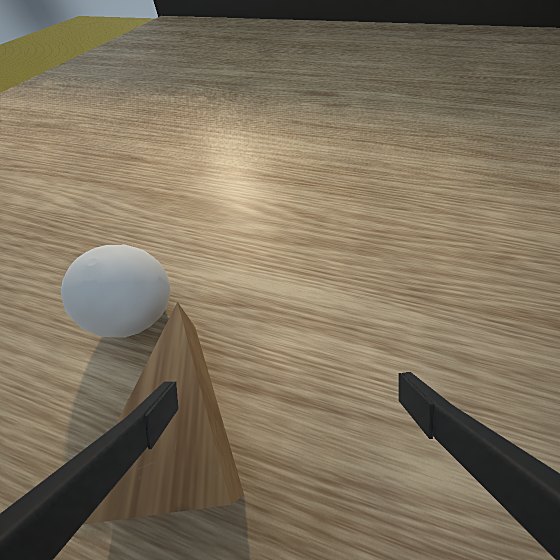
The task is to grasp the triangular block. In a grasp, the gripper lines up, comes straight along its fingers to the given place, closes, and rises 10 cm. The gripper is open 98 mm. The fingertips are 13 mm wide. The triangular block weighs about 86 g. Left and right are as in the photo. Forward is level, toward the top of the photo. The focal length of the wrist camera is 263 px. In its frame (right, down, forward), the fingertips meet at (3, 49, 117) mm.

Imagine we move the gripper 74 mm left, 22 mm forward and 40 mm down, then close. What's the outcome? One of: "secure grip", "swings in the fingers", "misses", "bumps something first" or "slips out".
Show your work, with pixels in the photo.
Open fingertips: (91, 372) and (247, 366)
Their height above the table: 21 mm
Way in: clear.
The fingers overlap it by 29 mm from their tips.
Width at the pads: 38 mm
Once gripped, the pads press on it about 20° from head-on.
Weight: about 86 g
Center of mass: (175, 427)
The pads can hold that.
Answer: secure grip

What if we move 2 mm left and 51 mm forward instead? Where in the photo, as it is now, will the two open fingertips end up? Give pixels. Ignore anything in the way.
(195, 296) and (371, 289)

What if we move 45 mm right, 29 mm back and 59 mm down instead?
(281, 471) and (456, 465)

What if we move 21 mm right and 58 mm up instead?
(180, 349) and (555, 333)

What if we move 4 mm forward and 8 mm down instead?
(185, 390) and (390, 382)

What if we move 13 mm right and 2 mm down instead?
(206, 395) and (425, 387)

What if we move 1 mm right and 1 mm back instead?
(180, 398) and (402, 389)
